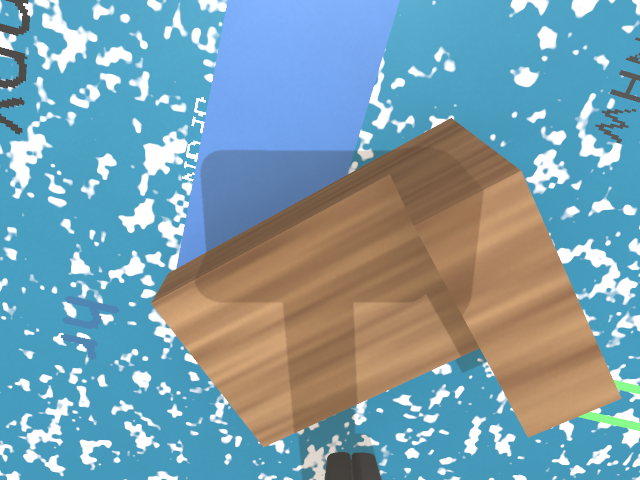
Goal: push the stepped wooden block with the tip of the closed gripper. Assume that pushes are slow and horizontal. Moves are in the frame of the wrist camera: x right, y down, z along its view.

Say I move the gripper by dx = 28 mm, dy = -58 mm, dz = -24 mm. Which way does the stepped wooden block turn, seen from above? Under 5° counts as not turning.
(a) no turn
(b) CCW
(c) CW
b
